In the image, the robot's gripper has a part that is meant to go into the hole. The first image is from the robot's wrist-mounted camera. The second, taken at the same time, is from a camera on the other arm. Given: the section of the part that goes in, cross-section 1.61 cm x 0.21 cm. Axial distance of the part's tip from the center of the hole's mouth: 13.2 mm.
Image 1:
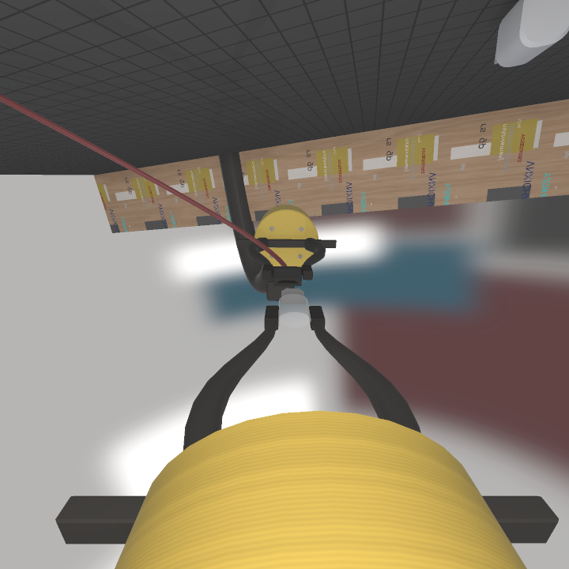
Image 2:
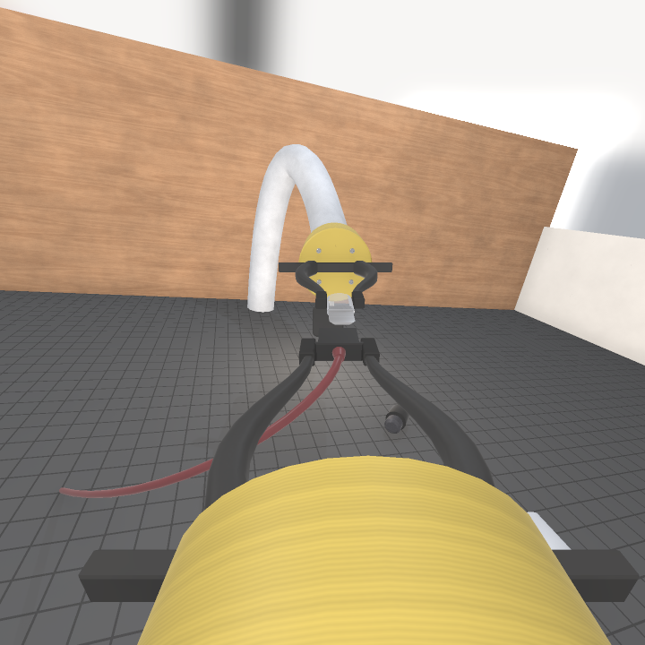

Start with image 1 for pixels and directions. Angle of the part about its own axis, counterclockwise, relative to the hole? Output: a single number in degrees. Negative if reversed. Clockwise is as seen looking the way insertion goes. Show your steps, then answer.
Across its tip, its midline runs from (283, 289) to (301, 289)
Matched to the hole, that would run from (283, 289) to (301, 289)
So it's rolled about 0°
=> 0
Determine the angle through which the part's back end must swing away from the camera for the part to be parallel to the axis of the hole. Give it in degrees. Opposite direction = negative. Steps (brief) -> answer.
Tip at (292, 289)
30 mm back along its center line: (293, 306)
If it were straight, that would be at (293, 306)
The difference has a component of 0.0 px closer to the camera
At about 1.45 px/mm, that's 0.0 / 1.45 = 0.0 mm
Its back end leans asin(0.0 / 30) = 0° that way
=> 0
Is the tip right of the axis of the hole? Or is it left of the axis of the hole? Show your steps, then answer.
Tip at (292, 289), hole at (287, 281)
Gap along the axis ≈ 13.2 mm
Pushed straight in, it lands at (292, 283)
Its miss has a component of 4.3 px right
Scale that way ≈ 1.31 px/mm
Offset = 4.3 / 1.31 = 3.3 mm
=> Right
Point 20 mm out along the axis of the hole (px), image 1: (287, 291)
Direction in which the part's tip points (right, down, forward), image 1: [-0.01, -0.37, 0.93]
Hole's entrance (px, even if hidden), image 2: (337, 333)
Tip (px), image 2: (342, 323)
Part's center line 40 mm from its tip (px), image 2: (339, 302)
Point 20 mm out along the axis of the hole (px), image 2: (336, 320)
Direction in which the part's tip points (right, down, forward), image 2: [0.00, 0.40, -0.92]
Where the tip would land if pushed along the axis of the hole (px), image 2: (343, 331)
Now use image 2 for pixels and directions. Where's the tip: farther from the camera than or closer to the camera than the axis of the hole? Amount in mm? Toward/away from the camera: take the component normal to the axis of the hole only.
Closer, 0.7 mm
